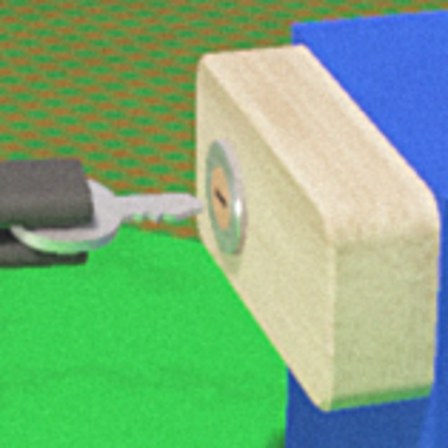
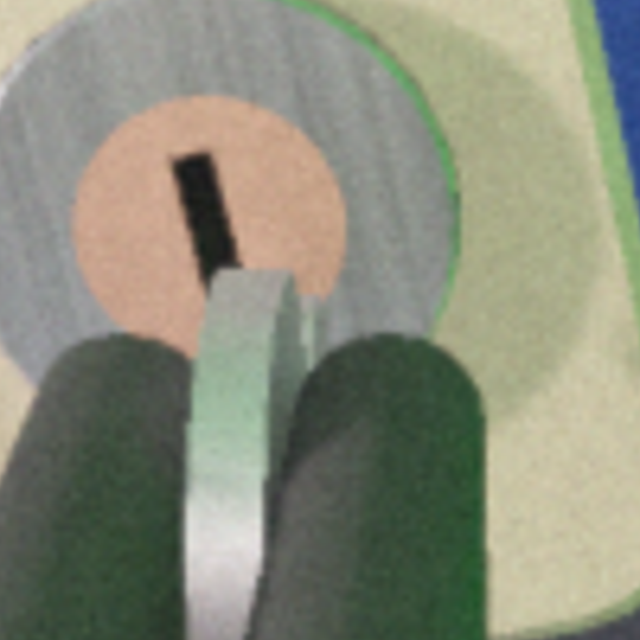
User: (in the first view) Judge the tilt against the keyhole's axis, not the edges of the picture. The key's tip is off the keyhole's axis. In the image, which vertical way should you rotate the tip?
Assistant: Up
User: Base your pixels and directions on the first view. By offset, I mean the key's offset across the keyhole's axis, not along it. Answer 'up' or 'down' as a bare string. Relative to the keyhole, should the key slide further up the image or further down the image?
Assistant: up
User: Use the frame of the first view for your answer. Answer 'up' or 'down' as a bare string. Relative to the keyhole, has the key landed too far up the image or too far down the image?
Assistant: down
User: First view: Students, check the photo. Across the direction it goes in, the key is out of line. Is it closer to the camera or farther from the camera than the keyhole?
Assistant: Farther
